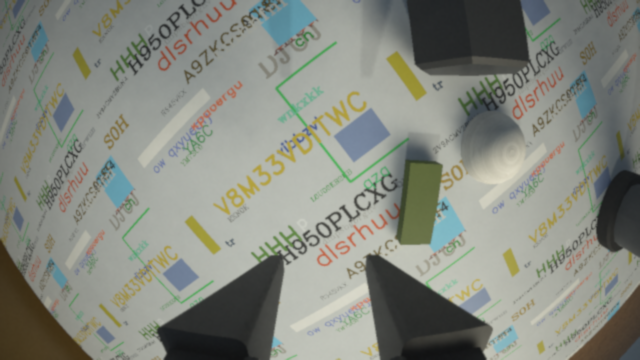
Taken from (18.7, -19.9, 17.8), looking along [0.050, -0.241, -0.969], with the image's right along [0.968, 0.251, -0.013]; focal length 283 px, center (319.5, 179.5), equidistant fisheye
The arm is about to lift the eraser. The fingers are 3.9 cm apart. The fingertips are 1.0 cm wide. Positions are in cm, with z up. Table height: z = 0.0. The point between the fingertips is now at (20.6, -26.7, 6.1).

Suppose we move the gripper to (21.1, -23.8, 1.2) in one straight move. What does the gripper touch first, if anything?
Nothing

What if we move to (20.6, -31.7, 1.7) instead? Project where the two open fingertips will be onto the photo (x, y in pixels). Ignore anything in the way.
(277, 289) and (333, 290)

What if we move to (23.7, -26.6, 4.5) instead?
(344, 260) and (414, 257)
